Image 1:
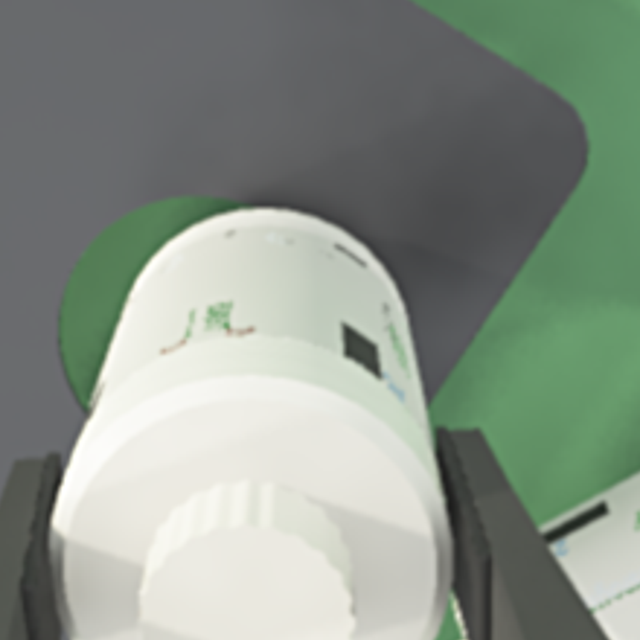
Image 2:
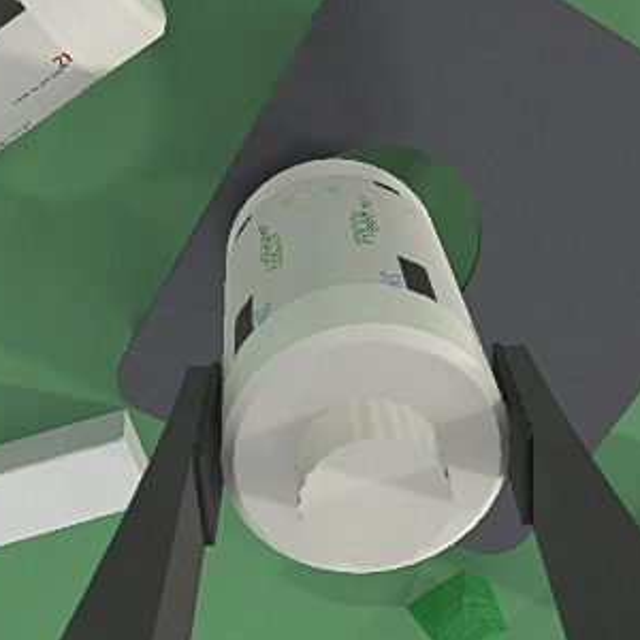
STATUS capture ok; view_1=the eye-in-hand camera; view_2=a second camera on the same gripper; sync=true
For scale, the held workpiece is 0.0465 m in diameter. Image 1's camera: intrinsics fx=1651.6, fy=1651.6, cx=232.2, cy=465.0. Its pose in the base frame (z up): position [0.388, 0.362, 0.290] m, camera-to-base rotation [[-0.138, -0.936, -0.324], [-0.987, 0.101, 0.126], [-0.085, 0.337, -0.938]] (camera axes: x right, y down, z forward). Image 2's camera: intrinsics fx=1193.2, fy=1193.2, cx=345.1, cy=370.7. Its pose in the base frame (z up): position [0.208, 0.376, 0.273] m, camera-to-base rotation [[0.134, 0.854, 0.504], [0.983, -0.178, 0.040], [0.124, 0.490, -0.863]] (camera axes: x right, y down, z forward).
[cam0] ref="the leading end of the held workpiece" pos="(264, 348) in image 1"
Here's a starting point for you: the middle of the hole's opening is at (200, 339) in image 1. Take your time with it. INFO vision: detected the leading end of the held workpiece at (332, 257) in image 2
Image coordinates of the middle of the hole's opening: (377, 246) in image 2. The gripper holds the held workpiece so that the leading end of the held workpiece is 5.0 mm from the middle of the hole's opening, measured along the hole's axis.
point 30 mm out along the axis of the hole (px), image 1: (179, 393)
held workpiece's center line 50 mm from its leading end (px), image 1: (257, 462)
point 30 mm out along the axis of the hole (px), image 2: (399, 304)
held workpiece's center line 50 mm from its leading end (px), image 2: (350, 360)
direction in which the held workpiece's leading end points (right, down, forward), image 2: [-0.08, -0.46, 0.88]
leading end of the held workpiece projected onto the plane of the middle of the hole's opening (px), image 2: (329, 248)
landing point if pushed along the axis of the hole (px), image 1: (266, 340)
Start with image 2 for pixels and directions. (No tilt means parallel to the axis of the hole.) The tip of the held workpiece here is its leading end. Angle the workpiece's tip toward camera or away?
toward
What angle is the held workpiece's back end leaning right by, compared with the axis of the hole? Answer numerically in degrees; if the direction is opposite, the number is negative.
-2.0
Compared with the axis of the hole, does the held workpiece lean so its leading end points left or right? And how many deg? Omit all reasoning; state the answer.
right, 2.0°
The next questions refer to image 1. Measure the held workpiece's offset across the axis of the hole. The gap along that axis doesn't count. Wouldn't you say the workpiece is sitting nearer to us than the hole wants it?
Yes
